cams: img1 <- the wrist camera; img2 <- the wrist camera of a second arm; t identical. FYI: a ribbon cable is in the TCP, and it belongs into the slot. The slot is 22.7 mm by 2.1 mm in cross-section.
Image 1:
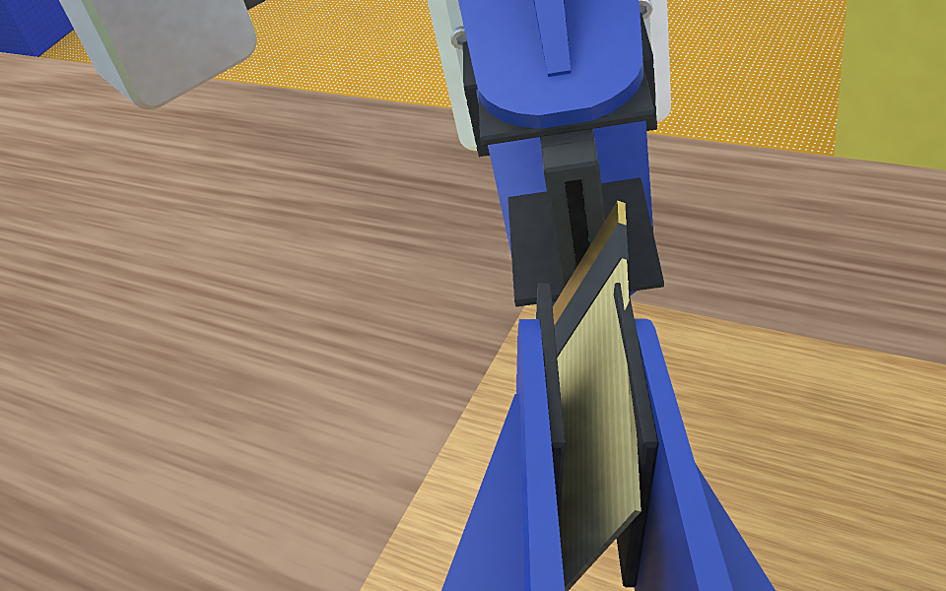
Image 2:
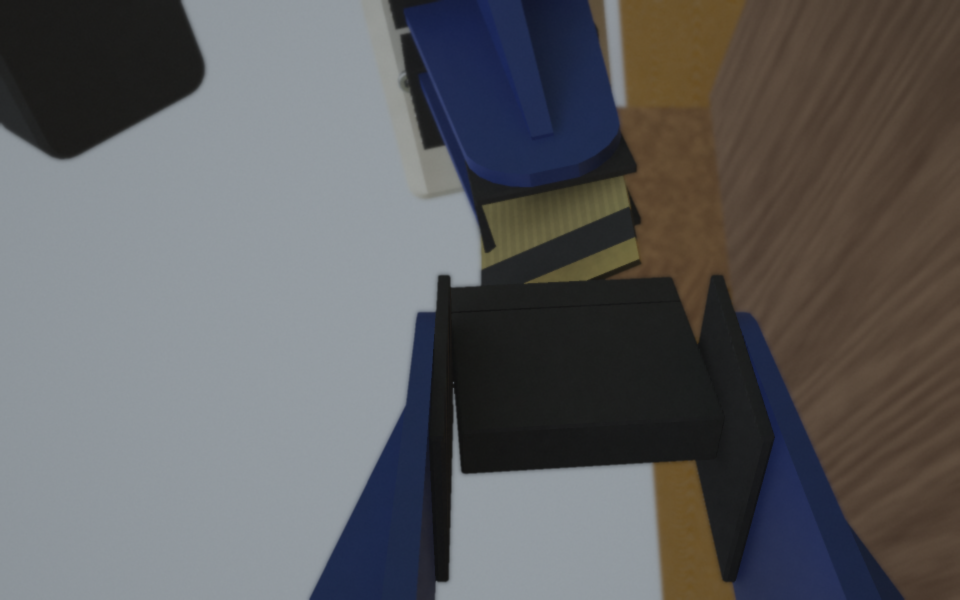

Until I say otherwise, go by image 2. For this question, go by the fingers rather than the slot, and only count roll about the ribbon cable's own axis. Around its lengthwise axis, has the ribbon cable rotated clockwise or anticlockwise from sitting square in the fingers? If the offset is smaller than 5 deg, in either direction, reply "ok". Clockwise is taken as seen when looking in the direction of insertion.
Clockwise
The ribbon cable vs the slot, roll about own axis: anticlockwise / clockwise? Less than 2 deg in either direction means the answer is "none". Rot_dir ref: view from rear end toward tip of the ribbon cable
Clockwise
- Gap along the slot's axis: 1.3 mm
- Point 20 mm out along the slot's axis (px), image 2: (538, 210)
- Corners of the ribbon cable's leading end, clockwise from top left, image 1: (617, 200), (625, 203), (554, 317), (547, 315)
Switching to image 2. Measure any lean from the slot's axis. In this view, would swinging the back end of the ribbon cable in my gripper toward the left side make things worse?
No
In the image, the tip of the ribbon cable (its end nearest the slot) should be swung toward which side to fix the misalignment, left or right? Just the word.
right
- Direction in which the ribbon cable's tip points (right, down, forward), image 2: [0.01, 0.69, -0.72]
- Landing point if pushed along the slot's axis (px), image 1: (583, 256)
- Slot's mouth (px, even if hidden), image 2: (559, 301)
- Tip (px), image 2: (559, 294)
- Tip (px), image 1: (583, 262)
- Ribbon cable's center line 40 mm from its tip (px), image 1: (587, 543)
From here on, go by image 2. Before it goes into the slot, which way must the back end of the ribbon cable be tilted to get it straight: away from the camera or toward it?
The back end must be tilted 4° away from the camera.
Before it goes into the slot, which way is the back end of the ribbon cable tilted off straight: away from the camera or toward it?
The back end is tilted 4° toward the camera.
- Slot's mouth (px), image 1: (582, 255)
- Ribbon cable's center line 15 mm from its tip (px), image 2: (551, 217)
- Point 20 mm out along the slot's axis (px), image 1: (598, 366)
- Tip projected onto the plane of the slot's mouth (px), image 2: (561, 300)
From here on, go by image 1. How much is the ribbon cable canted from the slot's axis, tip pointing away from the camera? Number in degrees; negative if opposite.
-4
